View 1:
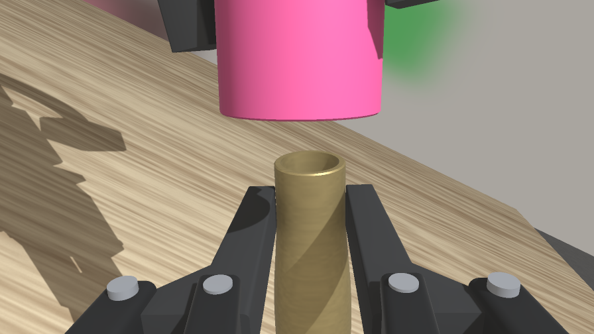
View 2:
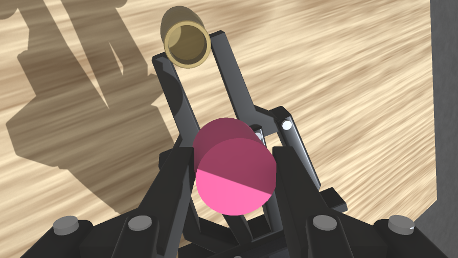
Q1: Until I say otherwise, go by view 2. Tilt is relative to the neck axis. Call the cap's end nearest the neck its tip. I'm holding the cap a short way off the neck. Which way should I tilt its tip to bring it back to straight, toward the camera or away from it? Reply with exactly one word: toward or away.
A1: toward

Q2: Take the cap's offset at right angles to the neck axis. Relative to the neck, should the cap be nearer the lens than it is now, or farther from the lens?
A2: Nearer
